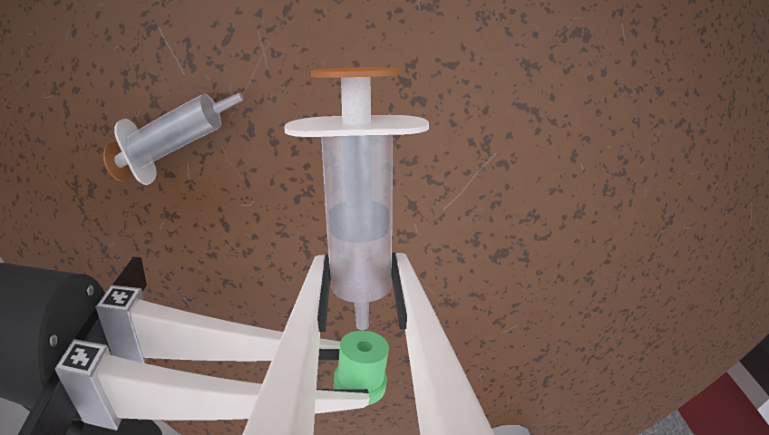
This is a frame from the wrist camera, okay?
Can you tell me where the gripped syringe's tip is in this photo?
(362, 326)
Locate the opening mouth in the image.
(364, 346)
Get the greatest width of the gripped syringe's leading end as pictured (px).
12 px
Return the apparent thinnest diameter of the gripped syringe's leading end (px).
8 px
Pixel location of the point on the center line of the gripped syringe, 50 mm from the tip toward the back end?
(358, 197)
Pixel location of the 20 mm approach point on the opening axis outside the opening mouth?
(369, 304)
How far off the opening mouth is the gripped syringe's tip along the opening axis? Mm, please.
8.8 mm
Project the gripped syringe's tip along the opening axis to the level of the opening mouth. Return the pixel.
(360, 343)
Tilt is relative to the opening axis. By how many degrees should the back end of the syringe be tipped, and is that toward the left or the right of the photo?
7°, toward the right.
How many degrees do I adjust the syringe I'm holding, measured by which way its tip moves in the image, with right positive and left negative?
-7°
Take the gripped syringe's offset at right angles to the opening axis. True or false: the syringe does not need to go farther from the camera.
True
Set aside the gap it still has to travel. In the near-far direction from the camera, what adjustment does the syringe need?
Move it nearer the camera.
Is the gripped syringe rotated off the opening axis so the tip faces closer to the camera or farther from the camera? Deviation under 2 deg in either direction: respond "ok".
ok
